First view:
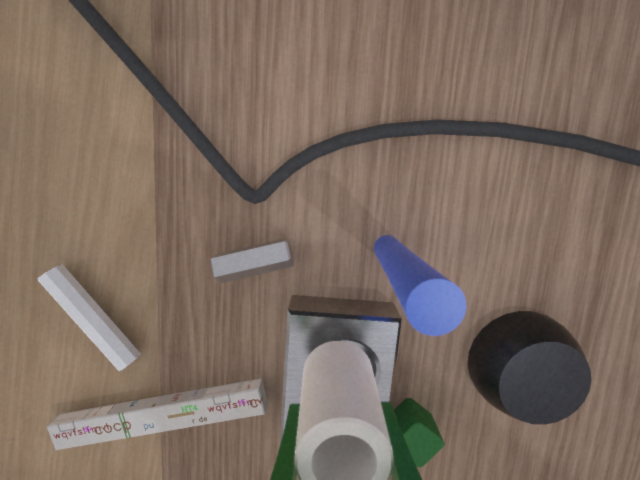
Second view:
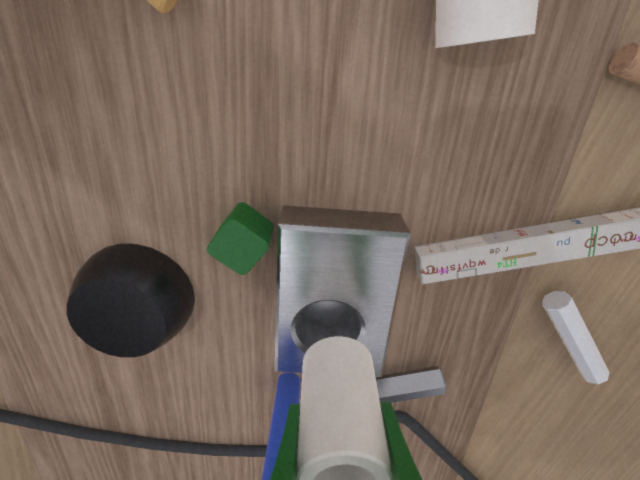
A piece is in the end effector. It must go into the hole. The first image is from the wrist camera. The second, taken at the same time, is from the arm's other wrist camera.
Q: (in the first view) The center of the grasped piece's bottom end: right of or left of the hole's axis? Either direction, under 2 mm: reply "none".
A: left
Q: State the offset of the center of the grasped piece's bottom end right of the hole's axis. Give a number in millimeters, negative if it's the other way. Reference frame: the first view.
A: -3.3
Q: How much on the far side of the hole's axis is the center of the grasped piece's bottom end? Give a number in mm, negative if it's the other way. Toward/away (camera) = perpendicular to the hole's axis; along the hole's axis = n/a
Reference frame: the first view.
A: -7.7
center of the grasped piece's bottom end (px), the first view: (337, 372)
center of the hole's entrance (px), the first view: (344, 372)
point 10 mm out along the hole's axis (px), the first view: (346, 384)
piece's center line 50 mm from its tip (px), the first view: (343, 461)
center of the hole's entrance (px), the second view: (328, 330)
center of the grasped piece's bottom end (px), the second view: (337, 363)
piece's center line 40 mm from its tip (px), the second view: (342, 450)
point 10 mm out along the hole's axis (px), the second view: (328, 345)
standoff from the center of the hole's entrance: 13.0 mm
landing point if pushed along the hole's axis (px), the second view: (336, 343)
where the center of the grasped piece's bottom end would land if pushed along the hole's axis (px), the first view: (336, 357)
